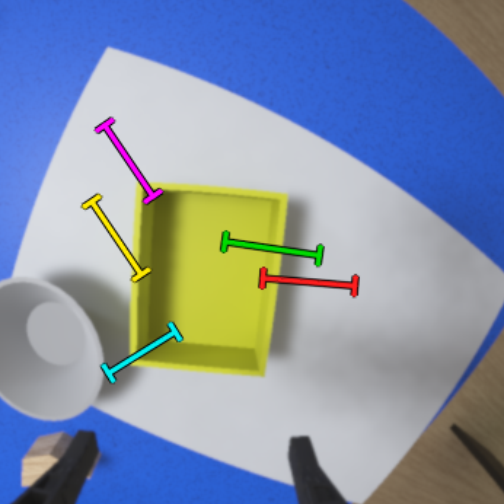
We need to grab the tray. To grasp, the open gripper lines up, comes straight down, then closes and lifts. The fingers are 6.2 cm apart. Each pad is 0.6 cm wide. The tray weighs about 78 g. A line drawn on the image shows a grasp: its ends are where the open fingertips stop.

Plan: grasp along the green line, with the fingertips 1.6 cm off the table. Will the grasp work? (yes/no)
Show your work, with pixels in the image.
Open fingertips: (224, 241) and (319, 255)
Way in: clear.
The fingers overlap it by 2.4 cm from their tips.
Width at the pads: 0.3 cm
Once gripped, the pads press on it head-on.
Weight: about 78 g
Center of mass: (205, 275), 4.6 cm horizontally from the middle of where it's gripped
The pads can hold that.
Answer: yes
